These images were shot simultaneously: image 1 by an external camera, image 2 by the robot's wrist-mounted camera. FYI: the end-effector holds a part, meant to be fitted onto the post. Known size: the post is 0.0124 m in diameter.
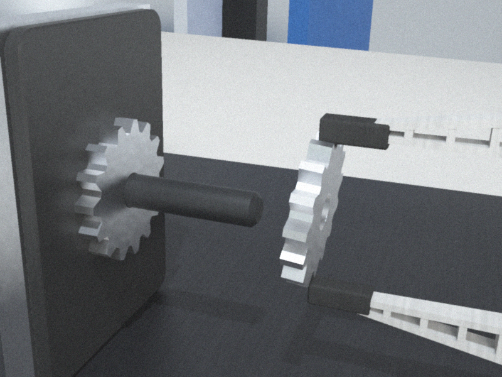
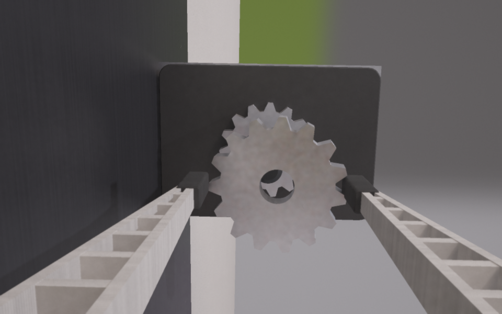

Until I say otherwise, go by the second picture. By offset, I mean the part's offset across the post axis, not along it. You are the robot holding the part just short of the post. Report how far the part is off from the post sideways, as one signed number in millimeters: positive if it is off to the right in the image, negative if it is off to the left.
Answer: +3.6 mm
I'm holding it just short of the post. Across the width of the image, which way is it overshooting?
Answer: To the right.
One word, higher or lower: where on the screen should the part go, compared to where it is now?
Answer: higher
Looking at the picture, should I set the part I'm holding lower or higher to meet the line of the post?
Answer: higher
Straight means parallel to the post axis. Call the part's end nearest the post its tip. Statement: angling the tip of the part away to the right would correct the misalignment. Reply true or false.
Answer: false
